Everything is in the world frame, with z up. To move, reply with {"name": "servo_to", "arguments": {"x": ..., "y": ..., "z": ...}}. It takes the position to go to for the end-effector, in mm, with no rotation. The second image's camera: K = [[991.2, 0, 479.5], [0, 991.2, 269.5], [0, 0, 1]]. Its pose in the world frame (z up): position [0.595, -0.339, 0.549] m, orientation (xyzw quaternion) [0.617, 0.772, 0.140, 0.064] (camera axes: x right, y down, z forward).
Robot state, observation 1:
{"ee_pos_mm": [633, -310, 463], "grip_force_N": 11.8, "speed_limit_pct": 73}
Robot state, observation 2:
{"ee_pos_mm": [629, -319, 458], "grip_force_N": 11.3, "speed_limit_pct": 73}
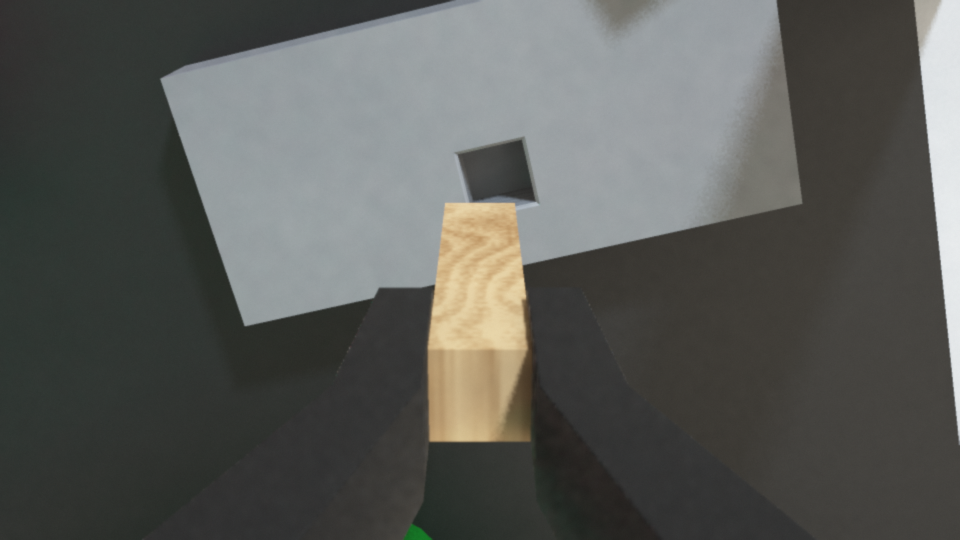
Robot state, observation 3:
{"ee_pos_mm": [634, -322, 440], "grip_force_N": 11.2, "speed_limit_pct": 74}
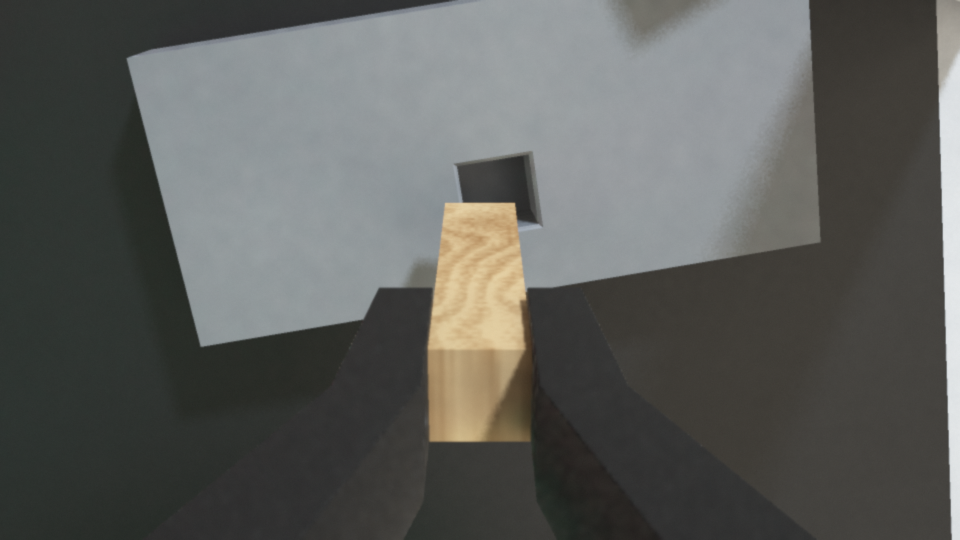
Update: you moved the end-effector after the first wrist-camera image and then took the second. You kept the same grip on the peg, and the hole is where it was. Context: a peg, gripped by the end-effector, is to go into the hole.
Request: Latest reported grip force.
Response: 11.2 N
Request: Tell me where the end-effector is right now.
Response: [634, -322, 440]
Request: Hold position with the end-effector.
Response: {"name": "servo_to", "arguments": {"x": 634, "y": -322, "z": 440}}
